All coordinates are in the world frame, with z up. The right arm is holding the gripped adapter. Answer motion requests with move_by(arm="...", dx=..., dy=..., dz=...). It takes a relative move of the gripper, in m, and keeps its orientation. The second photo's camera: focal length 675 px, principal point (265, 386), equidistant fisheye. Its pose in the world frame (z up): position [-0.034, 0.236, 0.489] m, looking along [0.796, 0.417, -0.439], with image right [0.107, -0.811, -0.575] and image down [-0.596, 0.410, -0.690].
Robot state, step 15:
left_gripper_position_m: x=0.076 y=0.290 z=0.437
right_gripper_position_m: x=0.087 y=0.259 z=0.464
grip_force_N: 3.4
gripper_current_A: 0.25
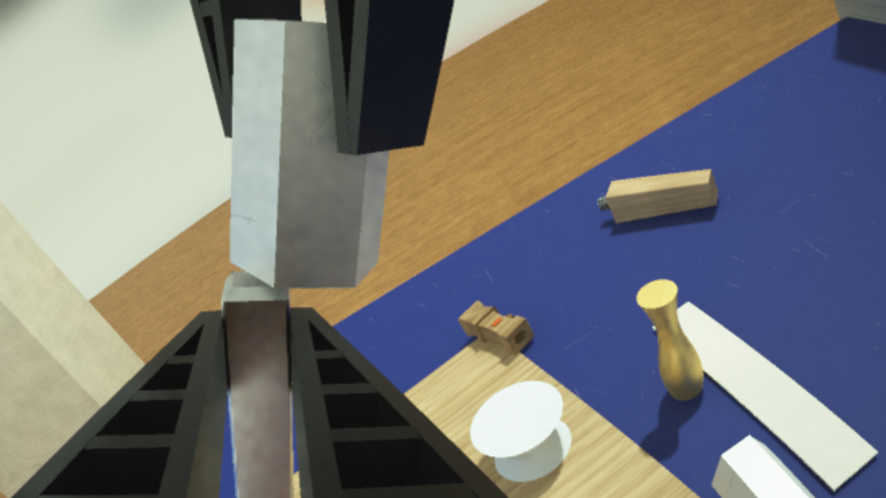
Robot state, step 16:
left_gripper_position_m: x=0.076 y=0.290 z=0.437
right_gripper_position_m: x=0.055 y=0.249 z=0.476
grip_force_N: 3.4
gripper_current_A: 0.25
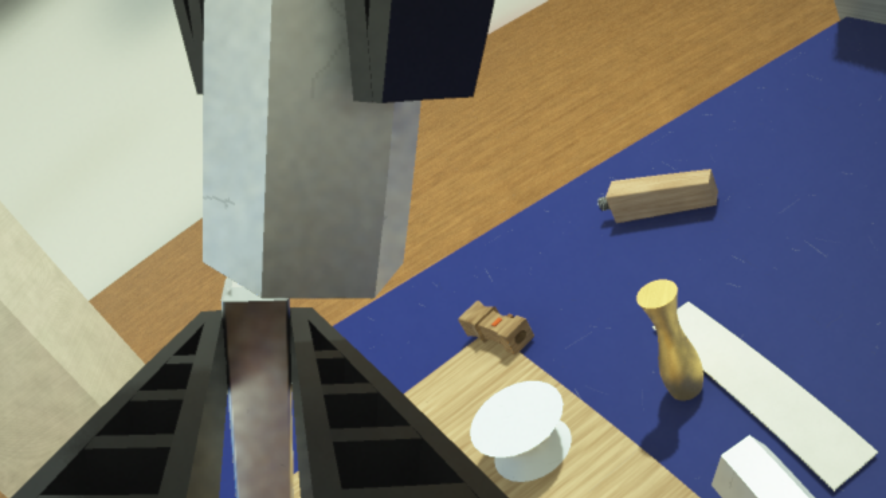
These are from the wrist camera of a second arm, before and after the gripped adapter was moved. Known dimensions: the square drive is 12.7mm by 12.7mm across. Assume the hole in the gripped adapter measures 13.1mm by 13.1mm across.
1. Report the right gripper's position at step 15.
x=0.087 y=0.259 z=0.464
